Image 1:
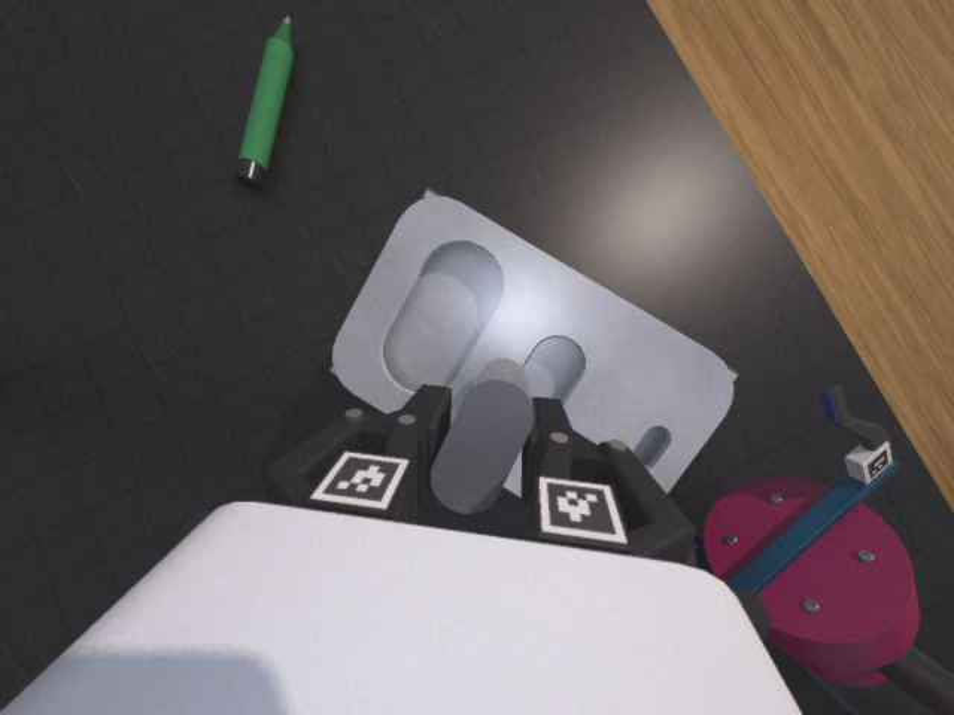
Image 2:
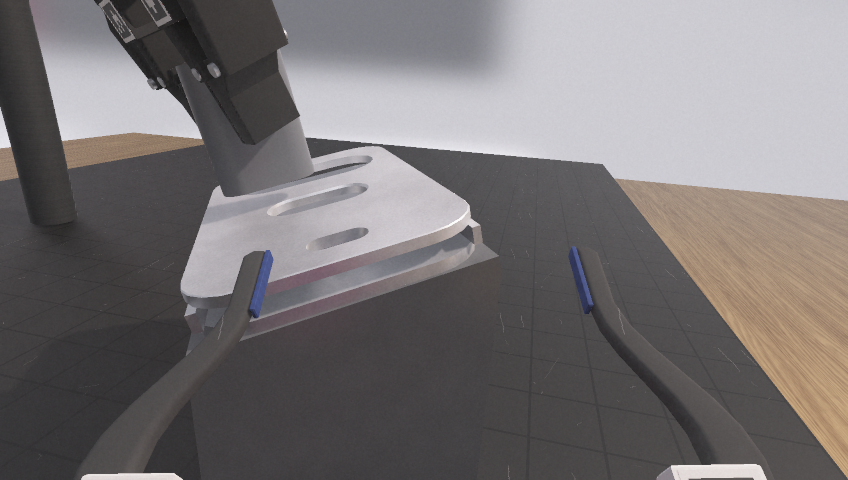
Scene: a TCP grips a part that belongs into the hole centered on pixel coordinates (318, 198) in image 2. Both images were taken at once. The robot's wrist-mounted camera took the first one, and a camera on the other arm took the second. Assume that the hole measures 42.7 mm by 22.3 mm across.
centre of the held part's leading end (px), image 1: [492, 403]
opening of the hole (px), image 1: [544, 383]
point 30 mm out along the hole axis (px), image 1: [551, 398]
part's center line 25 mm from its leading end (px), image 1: [488, 420]
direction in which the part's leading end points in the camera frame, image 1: [0.10, -0.11, 0.99]
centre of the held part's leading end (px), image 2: [270, 182]
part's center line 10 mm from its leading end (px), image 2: [263, 160]
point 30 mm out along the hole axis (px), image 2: [298, 129]
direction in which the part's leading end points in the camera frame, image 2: [0.18, 0.90, 0.40]
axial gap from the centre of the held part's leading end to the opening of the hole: 8.8 mm
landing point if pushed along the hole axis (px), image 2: [276, 200]
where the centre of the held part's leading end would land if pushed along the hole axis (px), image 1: [493, 399]
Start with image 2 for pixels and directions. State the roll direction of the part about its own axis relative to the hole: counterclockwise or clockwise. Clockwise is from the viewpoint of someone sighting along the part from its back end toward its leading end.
counterclockwise
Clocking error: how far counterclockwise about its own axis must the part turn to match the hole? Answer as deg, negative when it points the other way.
-6
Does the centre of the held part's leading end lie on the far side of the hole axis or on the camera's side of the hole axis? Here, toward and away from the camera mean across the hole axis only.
far side
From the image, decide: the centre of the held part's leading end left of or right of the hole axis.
left
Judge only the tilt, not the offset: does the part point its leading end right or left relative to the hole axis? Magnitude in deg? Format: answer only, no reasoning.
0°
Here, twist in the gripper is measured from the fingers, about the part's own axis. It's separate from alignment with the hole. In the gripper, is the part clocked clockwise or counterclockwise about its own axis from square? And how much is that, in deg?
20° clockwise
